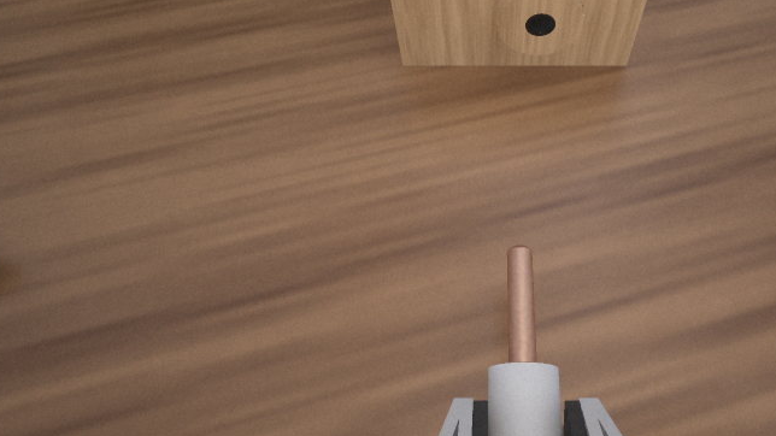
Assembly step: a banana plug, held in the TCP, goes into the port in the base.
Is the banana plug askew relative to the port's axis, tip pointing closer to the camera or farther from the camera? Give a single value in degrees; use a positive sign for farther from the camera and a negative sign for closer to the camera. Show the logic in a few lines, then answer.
If it were straight, the banana plug would be seen about 67° from end-on
It's seen about 69° from end-on
Its back end leans 69 - 67 = 2° farther from the camera, so its tip points closer to the camera
Final answer: -2
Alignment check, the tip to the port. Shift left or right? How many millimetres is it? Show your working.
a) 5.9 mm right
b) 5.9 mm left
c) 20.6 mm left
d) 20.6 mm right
Tip at (519, 248), port at (540, 25)
Gap along the axis ≈ 44.6 mm
Pushed straight in, it lands at (511, 44)
Its miss has a component of 29.6 px left
Scale that way ≈ 5.02 px/mm
Offset = 29.6 / 5.02 = 5.9 mm
Final answer: a
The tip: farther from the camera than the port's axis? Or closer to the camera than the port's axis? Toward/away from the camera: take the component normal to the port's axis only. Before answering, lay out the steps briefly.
Tip at (519, 248), port at (540, 25)
Gap along the axis ≈ 44.6 mm
Pushed straight in, it lands at (511, 44)
Its miss has a component of 17.5 px farther from the camera
Scale that way ≈ 3.63 px/mm
Offset = 17.5 / 3.63 = 4.8 mm
Final answer: farther
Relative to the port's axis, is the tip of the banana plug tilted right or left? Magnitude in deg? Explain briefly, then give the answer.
Tip at (519, 248)
20 mm back along its center line: (523, 384)
If it were straight, that would be at (524, 383)
The difference has a component of 1.2 px left
At about 7.2 px/mm, that's 1.2 / 7.2 = 0.2 mm
Its back end leans asin(0.2 / 20) = 1° that way, so its tip points right
Final answer: 1 degree right
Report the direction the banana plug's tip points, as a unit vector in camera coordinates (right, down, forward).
[0.00, -0.85, 0.52]
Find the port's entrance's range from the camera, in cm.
11.1 cm
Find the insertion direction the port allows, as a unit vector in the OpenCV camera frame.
[0.00, -0.83, 0.56]
